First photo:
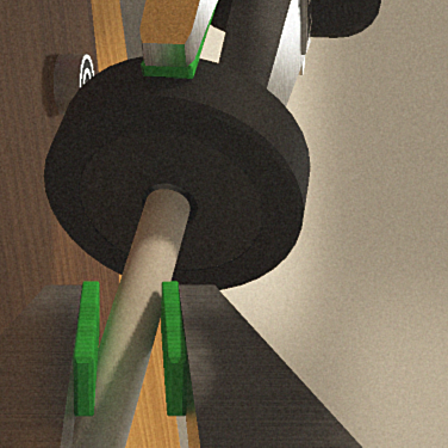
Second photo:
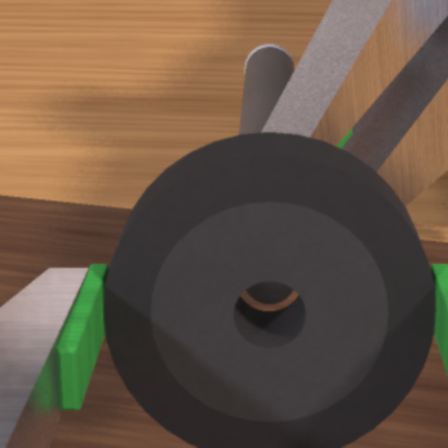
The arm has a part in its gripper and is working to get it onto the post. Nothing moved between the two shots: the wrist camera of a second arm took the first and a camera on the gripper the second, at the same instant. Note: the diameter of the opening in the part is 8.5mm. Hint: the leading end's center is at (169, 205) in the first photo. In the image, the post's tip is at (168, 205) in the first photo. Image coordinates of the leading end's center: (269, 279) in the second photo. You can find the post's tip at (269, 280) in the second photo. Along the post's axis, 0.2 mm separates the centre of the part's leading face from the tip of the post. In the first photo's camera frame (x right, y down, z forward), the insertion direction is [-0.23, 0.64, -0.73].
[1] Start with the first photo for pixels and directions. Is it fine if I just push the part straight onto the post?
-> Yes. It's lined up and straight, so slide it straight on.
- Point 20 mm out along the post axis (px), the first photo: (193, 121)
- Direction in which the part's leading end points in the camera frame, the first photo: [-0.23, 0.65, -0.73]
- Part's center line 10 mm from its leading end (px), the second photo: (269, 312)
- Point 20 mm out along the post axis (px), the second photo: (269, 351)
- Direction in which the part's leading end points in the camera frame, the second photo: [0.00, -0.26, 0.96]
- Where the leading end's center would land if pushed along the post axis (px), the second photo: (269, 279)
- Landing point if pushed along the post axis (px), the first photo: (169, 206)
